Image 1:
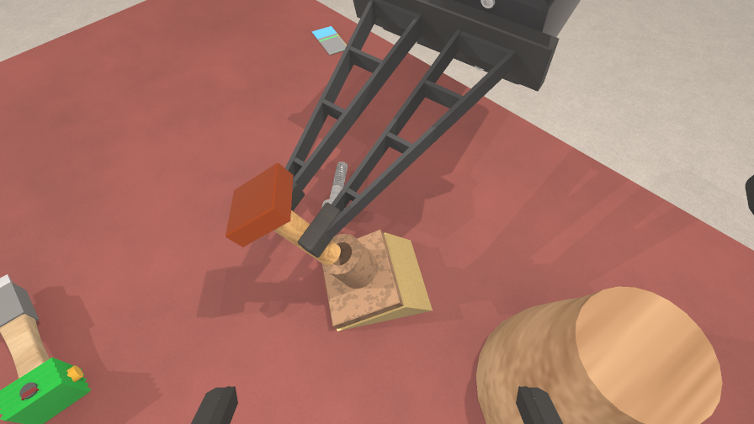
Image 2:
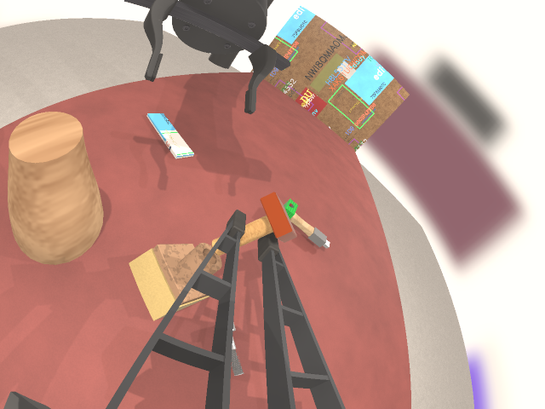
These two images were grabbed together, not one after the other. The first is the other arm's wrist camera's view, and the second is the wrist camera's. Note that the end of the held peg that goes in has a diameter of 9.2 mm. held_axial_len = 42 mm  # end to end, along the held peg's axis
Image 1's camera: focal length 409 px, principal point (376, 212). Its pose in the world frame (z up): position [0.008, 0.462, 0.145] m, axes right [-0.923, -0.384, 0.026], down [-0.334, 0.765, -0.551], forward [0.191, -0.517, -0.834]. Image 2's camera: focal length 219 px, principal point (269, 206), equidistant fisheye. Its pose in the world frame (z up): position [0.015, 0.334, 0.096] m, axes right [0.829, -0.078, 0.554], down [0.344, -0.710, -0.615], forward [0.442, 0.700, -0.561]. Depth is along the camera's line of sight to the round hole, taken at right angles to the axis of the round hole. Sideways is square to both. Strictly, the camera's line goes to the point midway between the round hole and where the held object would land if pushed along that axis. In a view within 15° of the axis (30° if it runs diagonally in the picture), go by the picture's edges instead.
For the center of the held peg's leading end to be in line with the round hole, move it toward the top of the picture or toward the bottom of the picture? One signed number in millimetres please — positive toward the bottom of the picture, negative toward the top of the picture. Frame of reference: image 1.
-2.6

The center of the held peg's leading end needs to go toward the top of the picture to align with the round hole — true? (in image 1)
Yes

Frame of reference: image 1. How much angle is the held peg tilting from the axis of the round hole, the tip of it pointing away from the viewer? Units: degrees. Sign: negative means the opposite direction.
-15
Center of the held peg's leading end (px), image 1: (333, 256)
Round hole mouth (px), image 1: (340, 253)
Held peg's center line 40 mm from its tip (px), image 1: (256, 202)
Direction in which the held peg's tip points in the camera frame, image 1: [0.55, 0.51, 0.66]
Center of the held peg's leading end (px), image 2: (214, 248)
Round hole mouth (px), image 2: (209, 256)
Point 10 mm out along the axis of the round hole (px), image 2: (222, 246)
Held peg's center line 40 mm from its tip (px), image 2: (282, 217)
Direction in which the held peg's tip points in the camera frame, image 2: [-0.90, 0.42, 0.10]
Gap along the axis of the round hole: 4.2 mm
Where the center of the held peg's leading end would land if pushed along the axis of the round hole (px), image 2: (209, 252)
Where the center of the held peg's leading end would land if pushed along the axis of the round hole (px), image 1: (337, 259)

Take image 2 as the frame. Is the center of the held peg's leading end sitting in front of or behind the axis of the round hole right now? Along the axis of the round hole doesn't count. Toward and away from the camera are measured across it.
Behind

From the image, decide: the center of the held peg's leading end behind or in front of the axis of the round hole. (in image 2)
Behind

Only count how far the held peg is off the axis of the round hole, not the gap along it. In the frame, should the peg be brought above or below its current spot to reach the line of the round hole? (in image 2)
Below

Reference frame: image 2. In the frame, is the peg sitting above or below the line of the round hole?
Above
